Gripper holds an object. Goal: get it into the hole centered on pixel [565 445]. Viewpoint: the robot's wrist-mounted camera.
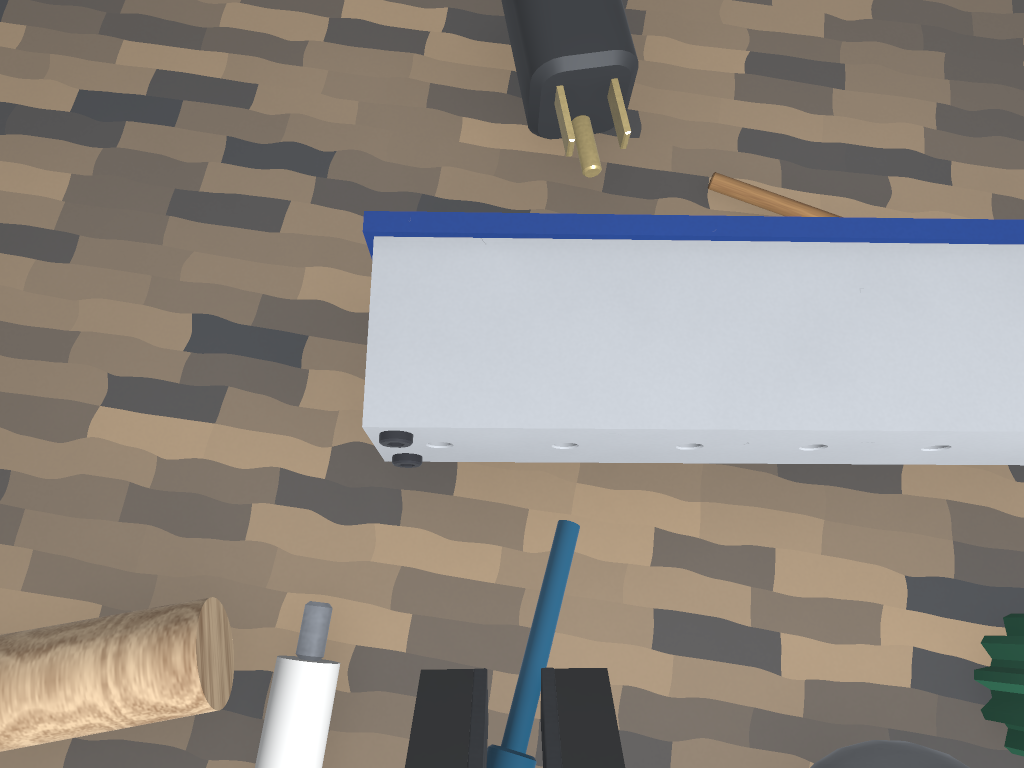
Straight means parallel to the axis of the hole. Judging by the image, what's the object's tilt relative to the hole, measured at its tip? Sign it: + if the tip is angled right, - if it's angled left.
15°
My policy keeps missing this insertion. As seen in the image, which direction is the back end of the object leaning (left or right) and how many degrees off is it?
Left, 15 degrees
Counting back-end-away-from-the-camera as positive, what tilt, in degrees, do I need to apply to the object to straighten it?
11 degrees
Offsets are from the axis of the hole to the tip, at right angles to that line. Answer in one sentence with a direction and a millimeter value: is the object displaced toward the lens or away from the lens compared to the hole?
It is displaced 10 mm toward the lens.
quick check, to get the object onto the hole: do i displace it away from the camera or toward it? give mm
away from the camera, 10 mm
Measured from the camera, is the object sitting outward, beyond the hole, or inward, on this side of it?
Inward
